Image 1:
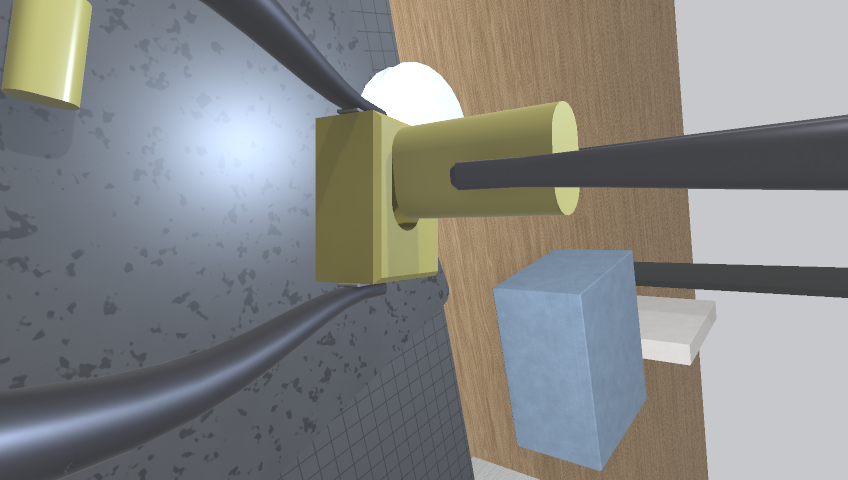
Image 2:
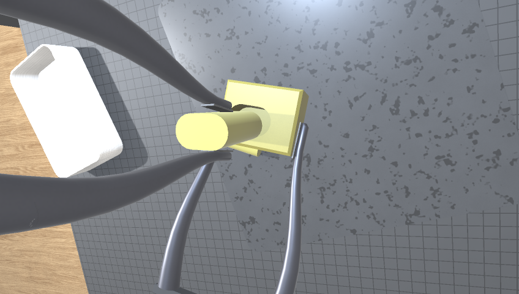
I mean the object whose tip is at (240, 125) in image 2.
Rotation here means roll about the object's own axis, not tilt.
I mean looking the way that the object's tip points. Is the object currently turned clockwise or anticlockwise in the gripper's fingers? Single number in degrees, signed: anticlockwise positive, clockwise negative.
-3
